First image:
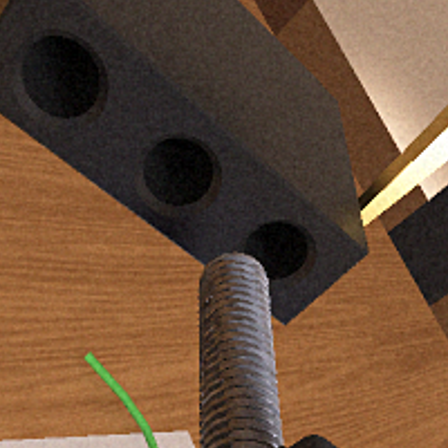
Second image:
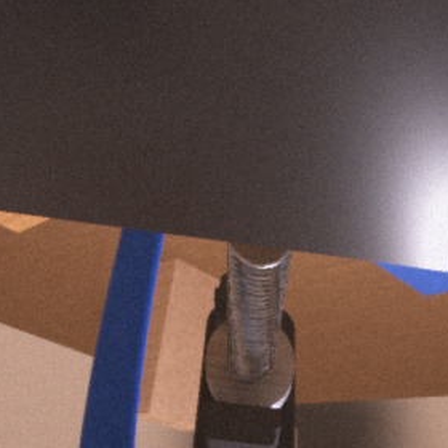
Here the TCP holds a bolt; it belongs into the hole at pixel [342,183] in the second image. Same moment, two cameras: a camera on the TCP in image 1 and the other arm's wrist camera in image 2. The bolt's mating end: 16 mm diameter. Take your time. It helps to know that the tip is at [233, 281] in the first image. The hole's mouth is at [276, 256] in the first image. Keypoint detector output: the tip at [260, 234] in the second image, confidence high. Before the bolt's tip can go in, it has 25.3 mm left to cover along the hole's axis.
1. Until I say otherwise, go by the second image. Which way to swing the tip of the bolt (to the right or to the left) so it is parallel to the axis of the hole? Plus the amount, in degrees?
Left, 1°
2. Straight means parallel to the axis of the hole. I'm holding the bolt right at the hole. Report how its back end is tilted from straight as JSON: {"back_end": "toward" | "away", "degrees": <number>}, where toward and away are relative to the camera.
{"back_end": "toward", "degrees": 2}
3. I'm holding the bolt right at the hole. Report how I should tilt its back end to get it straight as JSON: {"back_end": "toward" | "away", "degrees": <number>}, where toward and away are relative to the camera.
{"back_end": "away", "degrees": 2}
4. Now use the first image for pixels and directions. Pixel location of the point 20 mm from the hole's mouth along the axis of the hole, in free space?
[280, 305]
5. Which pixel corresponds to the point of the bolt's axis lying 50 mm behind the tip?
[240, 436]
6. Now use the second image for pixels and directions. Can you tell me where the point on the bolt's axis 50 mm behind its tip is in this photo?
[253, 319]
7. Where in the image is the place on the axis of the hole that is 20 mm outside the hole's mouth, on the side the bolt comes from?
[331, 231]
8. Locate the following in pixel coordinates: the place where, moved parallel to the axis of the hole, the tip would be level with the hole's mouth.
[262, 175]
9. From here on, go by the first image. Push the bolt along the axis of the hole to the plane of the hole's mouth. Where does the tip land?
[230, 218]
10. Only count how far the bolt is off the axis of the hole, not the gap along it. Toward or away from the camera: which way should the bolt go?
Away from the camera
